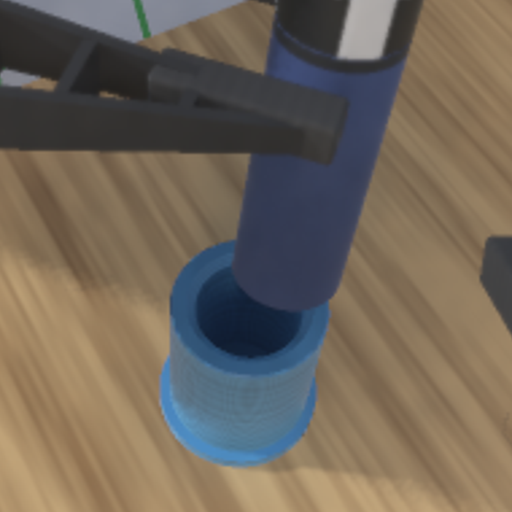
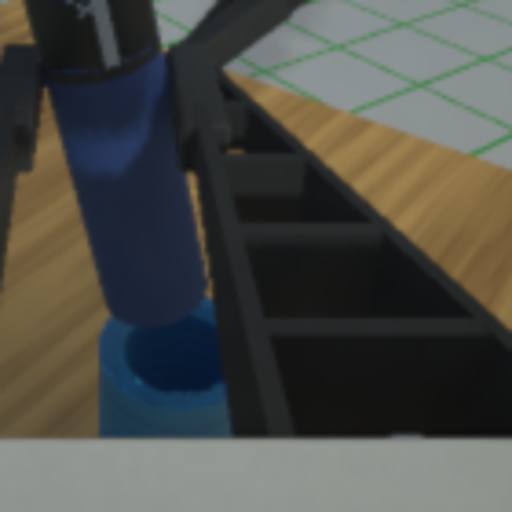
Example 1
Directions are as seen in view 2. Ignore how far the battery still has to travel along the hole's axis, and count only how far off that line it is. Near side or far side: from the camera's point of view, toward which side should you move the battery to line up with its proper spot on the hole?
Near side
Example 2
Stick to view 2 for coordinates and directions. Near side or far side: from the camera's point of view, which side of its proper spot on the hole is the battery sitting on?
Far side
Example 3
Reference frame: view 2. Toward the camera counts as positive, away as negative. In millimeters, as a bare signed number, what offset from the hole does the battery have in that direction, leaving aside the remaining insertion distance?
-4.2
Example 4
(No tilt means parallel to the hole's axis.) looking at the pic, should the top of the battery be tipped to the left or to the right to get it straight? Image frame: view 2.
right
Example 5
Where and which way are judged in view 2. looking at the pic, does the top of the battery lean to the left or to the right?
left
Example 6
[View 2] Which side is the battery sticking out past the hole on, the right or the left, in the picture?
left
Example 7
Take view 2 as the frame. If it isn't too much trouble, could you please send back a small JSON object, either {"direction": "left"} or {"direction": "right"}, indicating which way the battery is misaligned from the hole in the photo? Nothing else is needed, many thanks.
{"direction": "left"}
